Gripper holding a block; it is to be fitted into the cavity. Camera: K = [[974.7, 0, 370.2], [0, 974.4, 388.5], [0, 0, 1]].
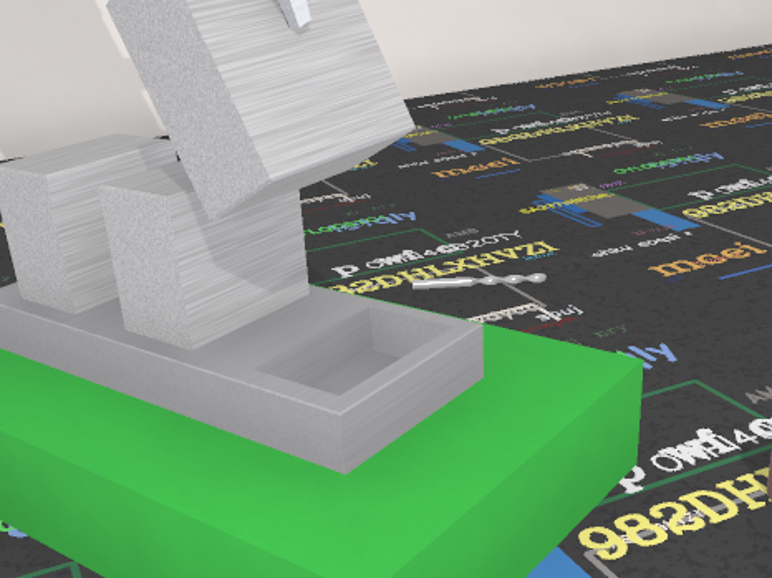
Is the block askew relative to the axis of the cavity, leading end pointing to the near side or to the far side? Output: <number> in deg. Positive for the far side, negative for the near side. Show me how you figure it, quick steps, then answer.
If it were straight, the block would be seen about 76° from end-on
It's seen about 96° from end-on
Its top leans 96 - 76 = 20° to the far side, so its leading end points to the near side
Answer: -20
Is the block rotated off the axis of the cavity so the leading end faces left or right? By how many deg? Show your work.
Leading end at [315, 175]
30 mm back along its center line: [265, 68]
If it were straight, that would be at [304, 56]
The difference has a component of 41.3 px left
At about 3.93 px/mm, that's 41.3 / 3.93 = 10.5 mm
Its top leans asin(10.5 / 30) = 20° that way, so its leading end points right
Answer: 20° right
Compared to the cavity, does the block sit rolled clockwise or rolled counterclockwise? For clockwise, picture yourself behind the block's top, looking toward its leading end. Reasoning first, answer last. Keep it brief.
Across its leading end, its midline runs from [242, 202] to [379, 150]
Matched to the cavity, that would run from [247, 198] to [373, 154]
So it's rolled about 6° clockwise
Answer: clockwise
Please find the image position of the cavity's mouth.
[356, 347]
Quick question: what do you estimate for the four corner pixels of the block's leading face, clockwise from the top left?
[214, 221], [272, 182], [412, 130], [349, 169]
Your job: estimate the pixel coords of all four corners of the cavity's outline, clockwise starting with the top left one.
[252, 369], [369, 306], [453, 326], [339, 396]
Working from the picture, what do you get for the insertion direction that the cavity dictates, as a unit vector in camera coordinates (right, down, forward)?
[0.07, 0.89, 0.45]
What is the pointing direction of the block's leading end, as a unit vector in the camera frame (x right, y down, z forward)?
[0.43, 0.90, 0.12]
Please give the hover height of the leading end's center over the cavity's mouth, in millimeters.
50.3
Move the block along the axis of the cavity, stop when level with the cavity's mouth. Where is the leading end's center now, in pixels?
[331, 349]
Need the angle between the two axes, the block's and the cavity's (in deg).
28
